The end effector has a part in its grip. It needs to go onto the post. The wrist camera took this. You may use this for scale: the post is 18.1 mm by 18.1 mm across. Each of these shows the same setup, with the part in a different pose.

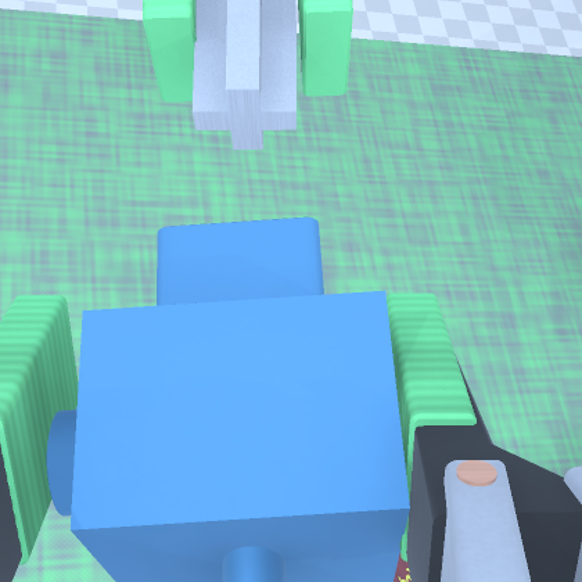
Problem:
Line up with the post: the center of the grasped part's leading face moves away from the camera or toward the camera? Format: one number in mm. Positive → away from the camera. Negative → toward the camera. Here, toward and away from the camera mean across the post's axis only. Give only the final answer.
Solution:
-8.7
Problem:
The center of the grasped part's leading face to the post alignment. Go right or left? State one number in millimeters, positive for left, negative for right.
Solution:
0.2
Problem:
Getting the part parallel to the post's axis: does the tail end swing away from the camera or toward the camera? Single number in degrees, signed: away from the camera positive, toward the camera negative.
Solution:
8.5
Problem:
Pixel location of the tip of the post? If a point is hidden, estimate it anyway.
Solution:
(245, 120)
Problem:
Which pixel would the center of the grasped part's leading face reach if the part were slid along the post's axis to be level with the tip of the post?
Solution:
(245, 148)
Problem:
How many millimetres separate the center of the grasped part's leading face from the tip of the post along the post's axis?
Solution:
23.9 mm

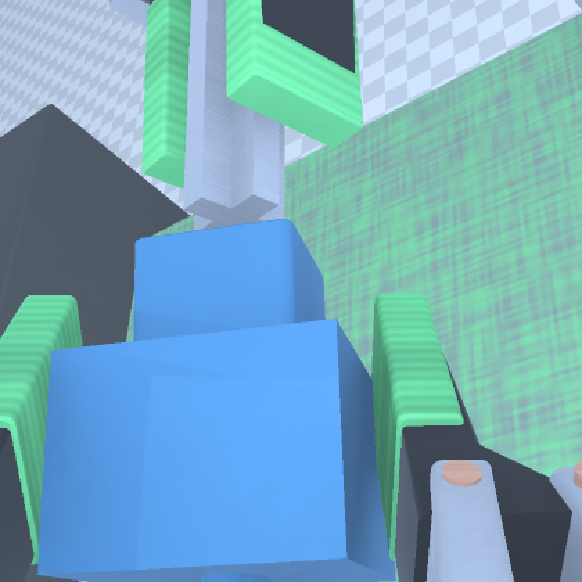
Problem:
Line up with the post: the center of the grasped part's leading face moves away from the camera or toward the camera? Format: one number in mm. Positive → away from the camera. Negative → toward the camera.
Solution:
0.1
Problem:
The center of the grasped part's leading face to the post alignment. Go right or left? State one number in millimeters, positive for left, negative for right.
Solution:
0.0
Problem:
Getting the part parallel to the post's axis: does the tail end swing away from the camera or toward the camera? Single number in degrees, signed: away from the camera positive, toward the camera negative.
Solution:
-2.7
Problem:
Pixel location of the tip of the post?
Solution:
(235, 220)
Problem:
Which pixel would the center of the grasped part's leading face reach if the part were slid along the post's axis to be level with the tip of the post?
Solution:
(235, 219)
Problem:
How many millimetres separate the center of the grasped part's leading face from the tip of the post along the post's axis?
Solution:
7.9 mm

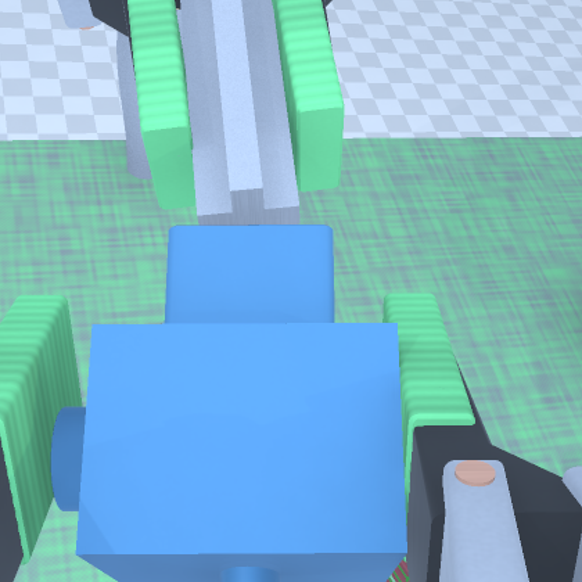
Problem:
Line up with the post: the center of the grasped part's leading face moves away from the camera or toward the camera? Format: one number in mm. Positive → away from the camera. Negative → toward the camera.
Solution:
0.1
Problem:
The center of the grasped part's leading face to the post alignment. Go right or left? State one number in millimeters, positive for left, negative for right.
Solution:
0.1
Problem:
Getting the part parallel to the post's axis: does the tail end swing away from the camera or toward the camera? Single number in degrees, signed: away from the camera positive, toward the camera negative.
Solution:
-5.0
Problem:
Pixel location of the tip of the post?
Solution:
(249, 219)
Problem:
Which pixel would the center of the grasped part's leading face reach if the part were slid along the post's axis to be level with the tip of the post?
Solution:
(249, 219)
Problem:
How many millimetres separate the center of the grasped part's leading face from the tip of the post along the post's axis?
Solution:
8.7 mm

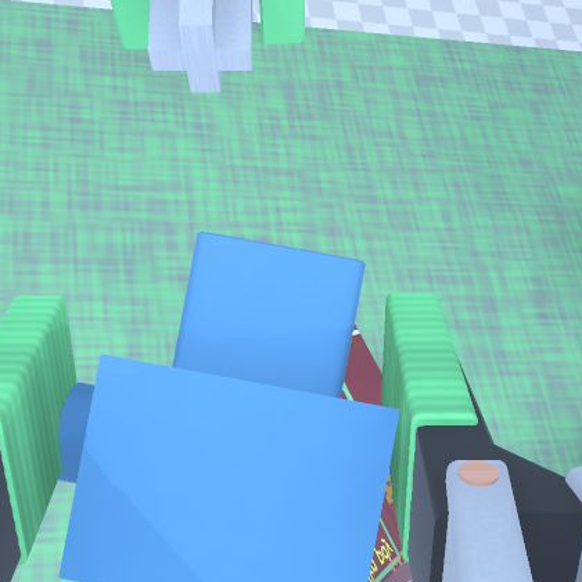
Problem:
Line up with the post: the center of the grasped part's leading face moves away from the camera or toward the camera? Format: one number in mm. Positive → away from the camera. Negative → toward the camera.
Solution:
-1.7
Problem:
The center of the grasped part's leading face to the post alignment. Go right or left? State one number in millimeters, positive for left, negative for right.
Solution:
15.1
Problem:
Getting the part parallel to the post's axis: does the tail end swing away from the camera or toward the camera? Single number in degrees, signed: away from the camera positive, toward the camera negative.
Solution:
-18.9
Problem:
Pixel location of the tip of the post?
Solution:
(200, 60)
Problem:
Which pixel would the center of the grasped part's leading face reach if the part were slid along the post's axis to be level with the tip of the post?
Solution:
(284, 70)
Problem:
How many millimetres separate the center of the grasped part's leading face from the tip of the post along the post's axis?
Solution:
38.0 mm

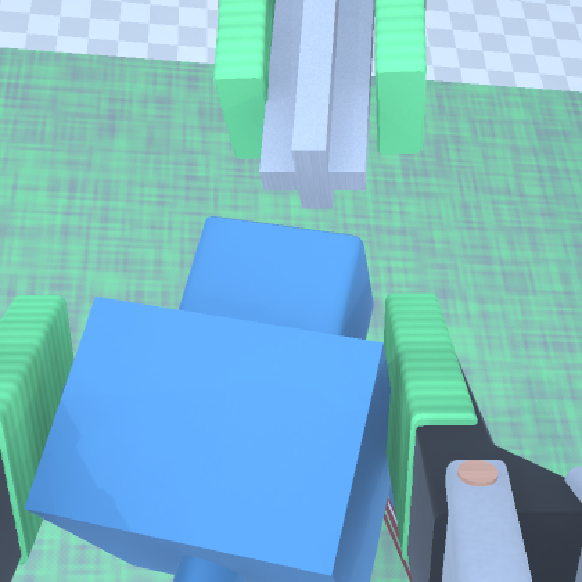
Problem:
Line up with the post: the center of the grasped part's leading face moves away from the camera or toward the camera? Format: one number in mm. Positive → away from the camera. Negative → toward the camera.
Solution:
-5.9
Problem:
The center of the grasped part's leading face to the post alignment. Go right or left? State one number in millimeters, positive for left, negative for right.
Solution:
-2.2
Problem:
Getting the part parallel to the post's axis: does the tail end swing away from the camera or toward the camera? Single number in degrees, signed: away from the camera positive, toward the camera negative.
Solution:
-1.5
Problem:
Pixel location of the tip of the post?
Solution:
(313, 181)
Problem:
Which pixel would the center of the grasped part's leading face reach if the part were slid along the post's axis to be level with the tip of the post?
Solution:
(299, 198)
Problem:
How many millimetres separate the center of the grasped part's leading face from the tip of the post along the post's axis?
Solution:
13.1 mm
